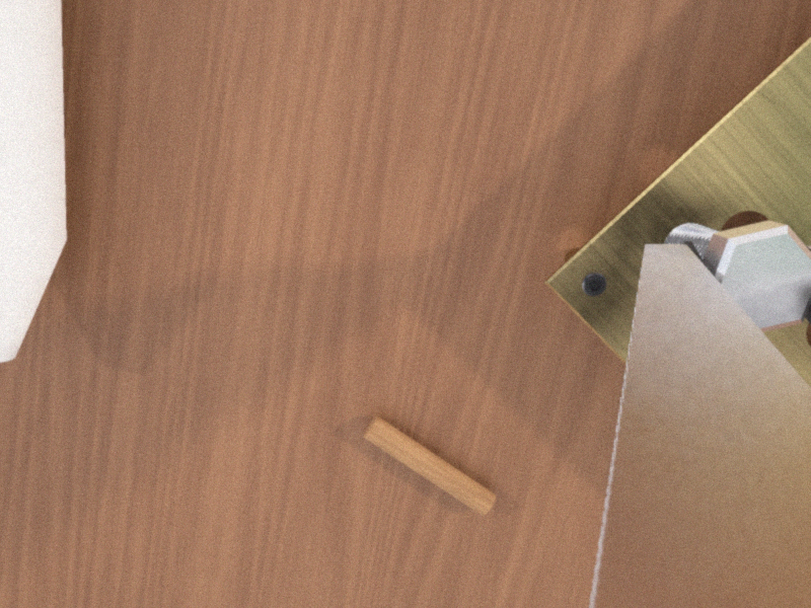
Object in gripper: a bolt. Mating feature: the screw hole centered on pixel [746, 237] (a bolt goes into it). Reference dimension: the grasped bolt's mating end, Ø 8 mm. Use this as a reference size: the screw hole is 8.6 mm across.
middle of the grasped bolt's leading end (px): (687, 248)
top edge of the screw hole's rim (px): (749, 210)
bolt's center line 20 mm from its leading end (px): (734, 267)
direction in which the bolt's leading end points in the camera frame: [0.00, -0.20, 0.98]
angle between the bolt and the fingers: 19°
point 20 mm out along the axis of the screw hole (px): (795, 264)
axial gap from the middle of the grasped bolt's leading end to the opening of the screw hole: 1.5 mm
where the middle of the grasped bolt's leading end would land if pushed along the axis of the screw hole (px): (685, 246)
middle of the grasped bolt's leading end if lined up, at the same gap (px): (749, 239)
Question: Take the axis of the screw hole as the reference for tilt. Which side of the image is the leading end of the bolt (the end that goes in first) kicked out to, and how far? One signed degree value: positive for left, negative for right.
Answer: 2°
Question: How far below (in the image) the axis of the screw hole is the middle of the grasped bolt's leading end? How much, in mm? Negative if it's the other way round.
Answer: 1.4
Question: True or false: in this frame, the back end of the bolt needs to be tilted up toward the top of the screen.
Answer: False
